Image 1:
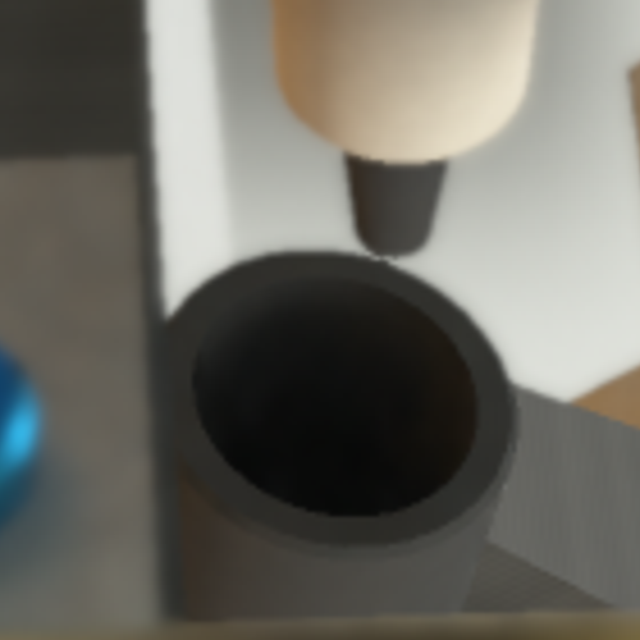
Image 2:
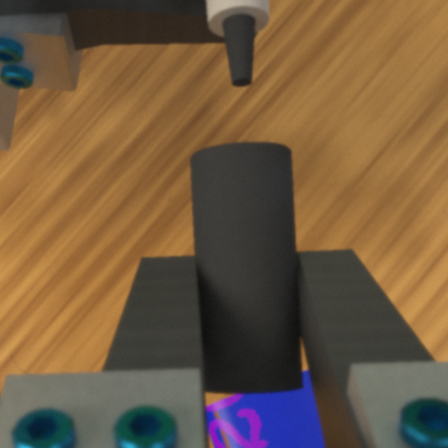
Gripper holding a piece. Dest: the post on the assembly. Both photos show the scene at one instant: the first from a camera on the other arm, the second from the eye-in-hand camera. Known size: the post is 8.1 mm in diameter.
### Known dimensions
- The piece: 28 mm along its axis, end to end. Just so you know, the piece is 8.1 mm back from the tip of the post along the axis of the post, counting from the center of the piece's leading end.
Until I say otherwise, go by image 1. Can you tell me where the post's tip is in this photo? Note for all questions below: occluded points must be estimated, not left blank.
[392, 227]
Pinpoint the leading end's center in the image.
[335, 393]
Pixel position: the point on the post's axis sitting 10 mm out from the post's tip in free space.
[383, 413]
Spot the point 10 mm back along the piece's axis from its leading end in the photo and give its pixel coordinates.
[291, 555]
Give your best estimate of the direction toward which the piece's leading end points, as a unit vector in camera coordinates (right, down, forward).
[0.05, -0.69, -0.73]
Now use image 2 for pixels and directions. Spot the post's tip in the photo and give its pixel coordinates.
[241, 82]
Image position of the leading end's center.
[240, 152]
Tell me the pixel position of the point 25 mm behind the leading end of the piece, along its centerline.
[250, 362]
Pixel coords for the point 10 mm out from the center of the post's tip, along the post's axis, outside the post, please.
[246, 163]
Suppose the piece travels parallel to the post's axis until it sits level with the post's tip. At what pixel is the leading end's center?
[236, 89]
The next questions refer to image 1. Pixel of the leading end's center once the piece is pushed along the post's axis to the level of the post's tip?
[339, 241]
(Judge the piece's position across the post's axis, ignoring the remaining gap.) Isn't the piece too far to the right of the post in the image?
No
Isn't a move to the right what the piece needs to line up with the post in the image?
Yes
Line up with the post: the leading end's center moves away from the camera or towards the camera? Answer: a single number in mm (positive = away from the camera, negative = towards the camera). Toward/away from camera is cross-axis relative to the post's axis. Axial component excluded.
+1
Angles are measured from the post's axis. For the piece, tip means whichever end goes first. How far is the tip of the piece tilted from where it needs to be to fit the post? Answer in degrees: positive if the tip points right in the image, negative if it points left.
+8°
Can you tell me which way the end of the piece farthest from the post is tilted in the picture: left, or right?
Left
